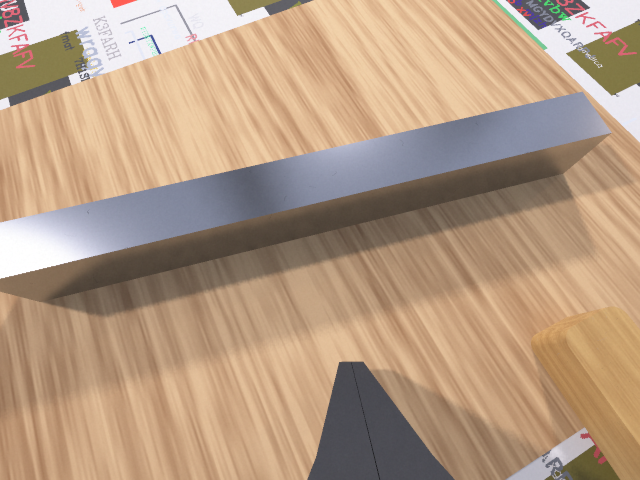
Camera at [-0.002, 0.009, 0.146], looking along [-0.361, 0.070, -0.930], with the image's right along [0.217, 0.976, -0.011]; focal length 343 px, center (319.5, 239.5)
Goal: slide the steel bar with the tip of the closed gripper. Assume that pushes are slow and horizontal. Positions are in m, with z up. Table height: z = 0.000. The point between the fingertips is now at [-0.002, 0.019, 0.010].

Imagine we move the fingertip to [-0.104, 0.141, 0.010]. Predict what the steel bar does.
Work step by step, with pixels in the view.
The push goes from [350, 366] to [536, 100].
In the view, it goes mostly up.
The center of mass is at [311, 196]. Projected to the push's height, it's at [312, 202].
The push's line passes right of the center of mass.
Pushing up, right of the center of mass, turns it counterclockwise.
Answer: It slides, and turns counterclockwise by about 15° (seen from above).
